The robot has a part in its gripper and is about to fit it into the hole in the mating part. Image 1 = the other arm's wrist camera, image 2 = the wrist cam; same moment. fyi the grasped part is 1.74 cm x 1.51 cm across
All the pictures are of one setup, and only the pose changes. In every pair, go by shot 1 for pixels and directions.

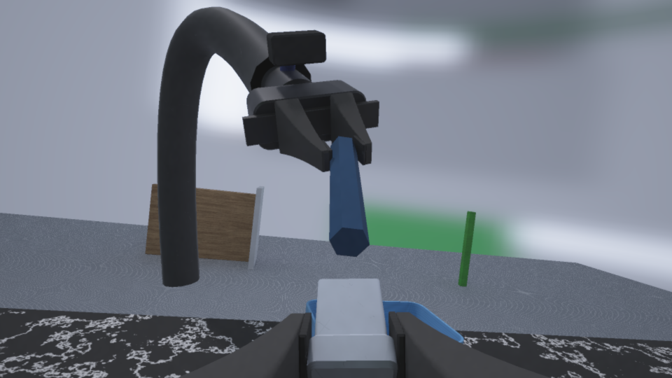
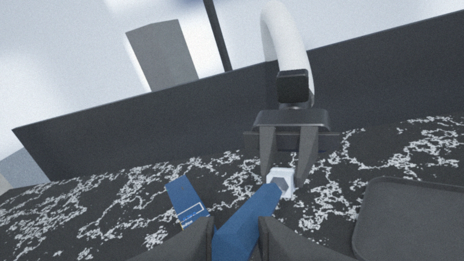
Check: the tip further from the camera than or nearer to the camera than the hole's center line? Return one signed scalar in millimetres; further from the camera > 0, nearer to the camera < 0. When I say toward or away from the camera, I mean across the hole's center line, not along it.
-1.7
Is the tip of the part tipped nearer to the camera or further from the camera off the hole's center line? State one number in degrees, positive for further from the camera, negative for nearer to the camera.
1.7
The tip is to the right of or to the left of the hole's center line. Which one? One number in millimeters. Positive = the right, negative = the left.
1.1
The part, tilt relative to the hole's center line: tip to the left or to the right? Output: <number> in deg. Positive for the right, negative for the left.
0.7
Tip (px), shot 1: (349, 242)
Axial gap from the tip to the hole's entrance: 28.8 mm

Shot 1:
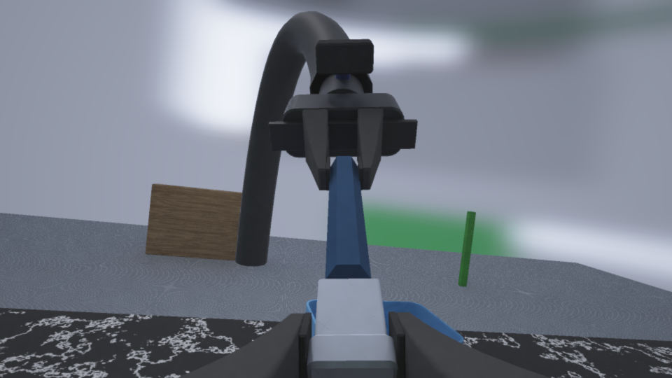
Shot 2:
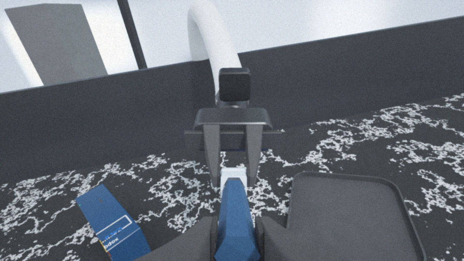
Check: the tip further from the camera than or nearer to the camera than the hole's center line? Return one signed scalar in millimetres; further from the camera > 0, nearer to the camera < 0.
0.0
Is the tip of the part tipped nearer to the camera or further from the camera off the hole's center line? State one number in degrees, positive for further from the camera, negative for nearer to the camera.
0.0
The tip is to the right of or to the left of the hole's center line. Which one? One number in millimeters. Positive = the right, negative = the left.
0.0
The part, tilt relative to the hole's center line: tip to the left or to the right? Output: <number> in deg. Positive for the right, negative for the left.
0.0
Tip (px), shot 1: (348, 280)
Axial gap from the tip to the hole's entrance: 8.8 mm

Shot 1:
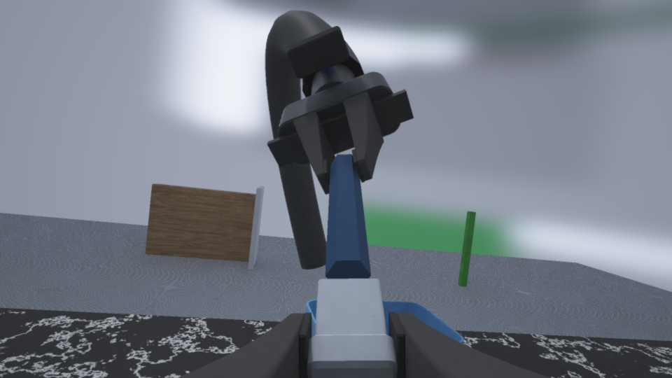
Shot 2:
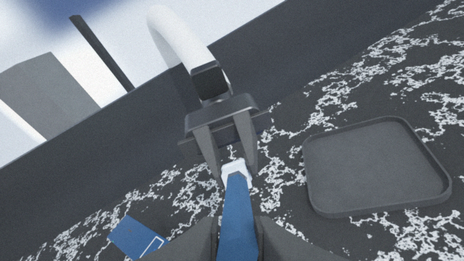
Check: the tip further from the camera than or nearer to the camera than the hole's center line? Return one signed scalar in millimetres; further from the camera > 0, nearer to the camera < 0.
-0.3
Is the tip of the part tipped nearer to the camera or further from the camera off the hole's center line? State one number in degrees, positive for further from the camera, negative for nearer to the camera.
0.1
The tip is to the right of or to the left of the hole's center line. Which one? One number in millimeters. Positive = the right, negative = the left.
0.0
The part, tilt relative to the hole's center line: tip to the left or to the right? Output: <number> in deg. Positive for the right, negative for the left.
-0.2
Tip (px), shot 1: (348, 275)
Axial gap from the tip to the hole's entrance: 10.7 mm
